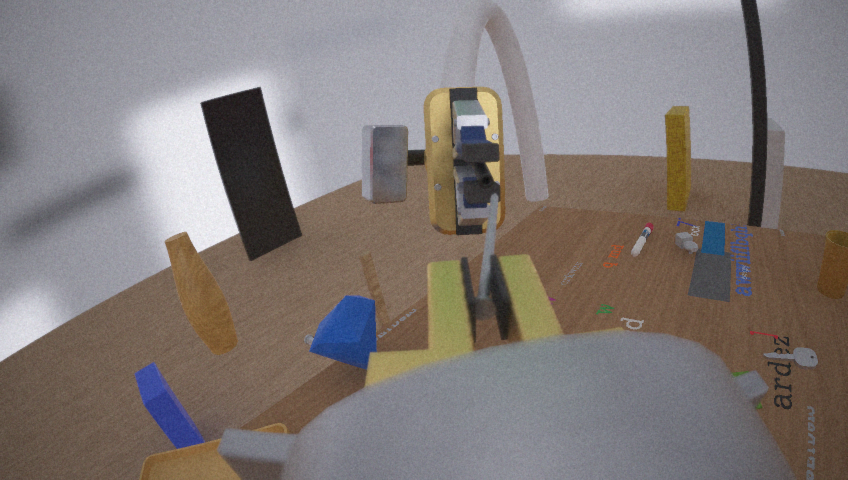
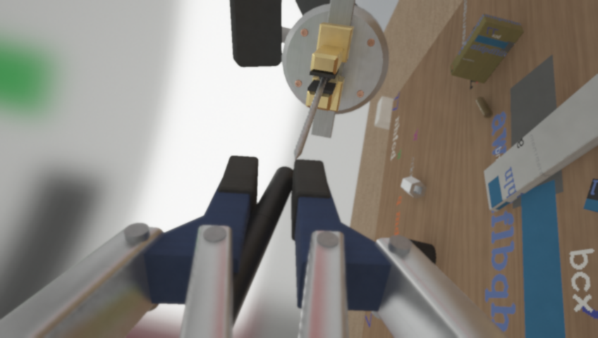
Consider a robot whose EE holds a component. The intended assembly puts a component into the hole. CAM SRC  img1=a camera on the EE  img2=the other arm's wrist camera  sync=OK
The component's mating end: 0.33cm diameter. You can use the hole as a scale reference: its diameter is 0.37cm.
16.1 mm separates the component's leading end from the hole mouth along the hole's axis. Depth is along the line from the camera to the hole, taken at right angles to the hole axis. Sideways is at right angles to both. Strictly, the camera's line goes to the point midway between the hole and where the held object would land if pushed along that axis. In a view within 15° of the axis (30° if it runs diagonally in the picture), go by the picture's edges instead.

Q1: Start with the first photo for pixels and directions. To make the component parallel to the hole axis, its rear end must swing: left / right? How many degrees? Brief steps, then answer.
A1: Tip at [495, 193]
50 mm back along its center line: [489, 250]
If it were straight, that would be at [520, 250]
The difference has a component of 28.7 px left
At about 3.11 px/mm, that's 28.7 / 3.11 = 9.2 mm
Its rear end leans asin(9.2 / 50) = 11° that way, so its tip points right
Answer: Right, 11°
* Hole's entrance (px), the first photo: [486, 181]
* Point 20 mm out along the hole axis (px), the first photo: [493, 197]
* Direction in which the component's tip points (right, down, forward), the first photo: [0.20, -0.47, 0.86]
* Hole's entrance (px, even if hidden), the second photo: [285, 175]
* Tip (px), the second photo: [295, 159]
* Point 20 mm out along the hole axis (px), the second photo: [297, 152]
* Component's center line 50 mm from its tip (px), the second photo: [316, 100]
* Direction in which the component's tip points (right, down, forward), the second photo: [-0.20, 0.61, -0.77]
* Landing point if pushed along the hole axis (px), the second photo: [285, 179]
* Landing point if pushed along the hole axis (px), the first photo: [489, 181]
